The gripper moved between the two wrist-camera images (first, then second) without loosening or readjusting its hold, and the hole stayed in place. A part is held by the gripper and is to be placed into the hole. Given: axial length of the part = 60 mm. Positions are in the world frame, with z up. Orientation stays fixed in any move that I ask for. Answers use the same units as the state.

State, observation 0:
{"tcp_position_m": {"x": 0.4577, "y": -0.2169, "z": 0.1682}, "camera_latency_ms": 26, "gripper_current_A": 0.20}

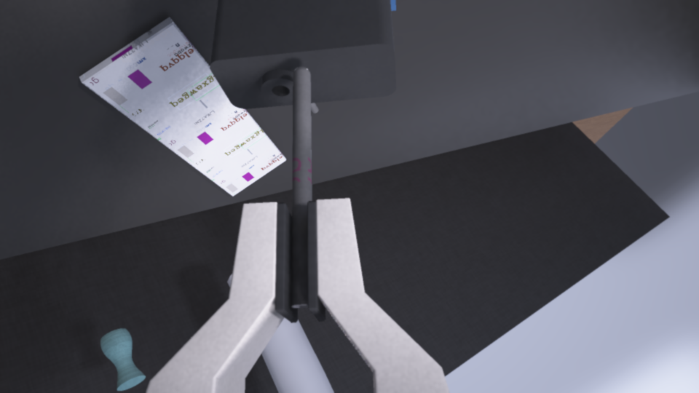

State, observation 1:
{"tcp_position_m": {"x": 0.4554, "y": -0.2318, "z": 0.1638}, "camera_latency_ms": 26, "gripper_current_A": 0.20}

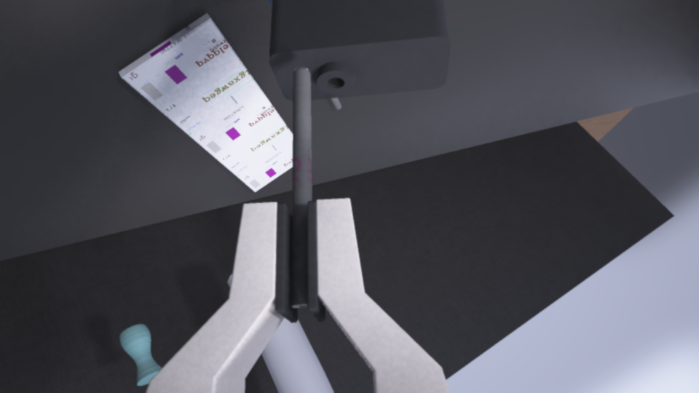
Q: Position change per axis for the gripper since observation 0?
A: {"x": -0.0023, "y": -0.0149, "z": -0.0044}
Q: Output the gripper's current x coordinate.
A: 0.4554 m
